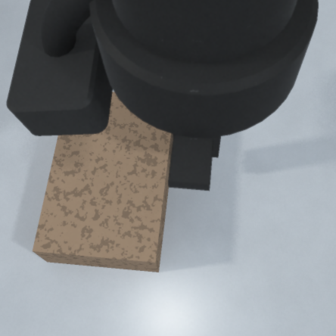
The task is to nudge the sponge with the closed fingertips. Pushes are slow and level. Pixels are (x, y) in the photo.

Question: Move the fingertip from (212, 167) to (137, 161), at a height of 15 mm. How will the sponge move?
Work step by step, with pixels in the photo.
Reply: In the photo, it goes mostly left.
The center of mass is at (112, 177).
The push's line passes above the center of mass.
Pushing left, above the center of mass, turns it counterclockwise.
Answer: It slides, and turns counterclockwise by about 5° (seen from above).
